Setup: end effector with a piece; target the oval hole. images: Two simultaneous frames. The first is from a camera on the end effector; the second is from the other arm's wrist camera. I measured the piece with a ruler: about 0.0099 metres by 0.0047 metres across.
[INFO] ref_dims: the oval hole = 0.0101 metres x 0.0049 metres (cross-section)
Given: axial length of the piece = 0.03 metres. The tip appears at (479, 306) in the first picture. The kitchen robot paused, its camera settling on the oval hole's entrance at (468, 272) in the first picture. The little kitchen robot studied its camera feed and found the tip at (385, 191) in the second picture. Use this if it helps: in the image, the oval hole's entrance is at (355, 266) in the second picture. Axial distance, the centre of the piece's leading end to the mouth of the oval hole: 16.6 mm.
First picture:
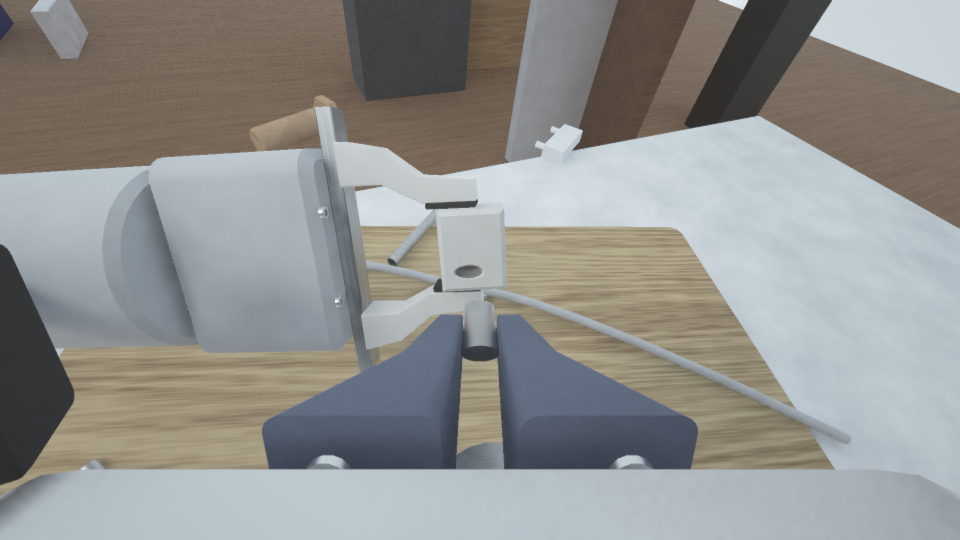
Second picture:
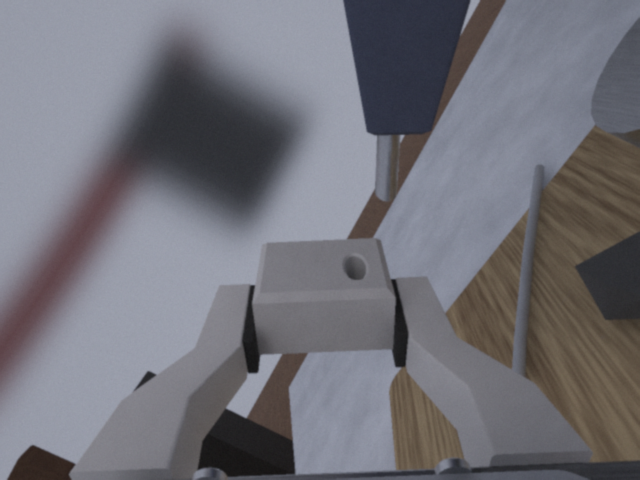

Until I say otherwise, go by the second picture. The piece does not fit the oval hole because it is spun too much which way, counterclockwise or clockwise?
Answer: clockwise
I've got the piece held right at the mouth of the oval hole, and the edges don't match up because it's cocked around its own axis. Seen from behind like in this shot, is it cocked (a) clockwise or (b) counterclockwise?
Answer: a
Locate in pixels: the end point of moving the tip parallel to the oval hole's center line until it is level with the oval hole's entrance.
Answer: (383, 256)
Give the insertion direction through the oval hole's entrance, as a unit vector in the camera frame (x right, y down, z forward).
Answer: [0.04, 0.86, 0.50]
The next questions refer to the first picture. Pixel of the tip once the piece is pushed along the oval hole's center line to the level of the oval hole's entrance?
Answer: (479, 289)
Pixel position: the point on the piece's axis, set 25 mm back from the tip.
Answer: (480, 344)
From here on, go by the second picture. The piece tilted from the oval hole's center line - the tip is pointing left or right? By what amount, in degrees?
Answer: left, 1 degree
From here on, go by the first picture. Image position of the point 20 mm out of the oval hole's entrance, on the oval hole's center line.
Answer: (467, 291)
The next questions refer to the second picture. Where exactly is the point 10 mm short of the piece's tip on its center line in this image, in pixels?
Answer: (388, 147)
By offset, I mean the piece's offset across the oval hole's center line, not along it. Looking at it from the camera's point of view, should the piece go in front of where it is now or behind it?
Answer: front
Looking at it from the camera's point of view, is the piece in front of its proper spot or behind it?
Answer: behind
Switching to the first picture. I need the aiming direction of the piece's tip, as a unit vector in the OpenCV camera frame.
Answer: [-0.01, -0.31, 0.95]
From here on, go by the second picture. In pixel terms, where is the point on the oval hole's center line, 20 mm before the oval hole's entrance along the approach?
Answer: (355, 185)
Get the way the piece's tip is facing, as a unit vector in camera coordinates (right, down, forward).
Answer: [0.02, 0.87, 0.49]
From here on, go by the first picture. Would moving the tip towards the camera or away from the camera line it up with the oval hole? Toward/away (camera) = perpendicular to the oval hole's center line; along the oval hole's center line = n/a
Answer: towards
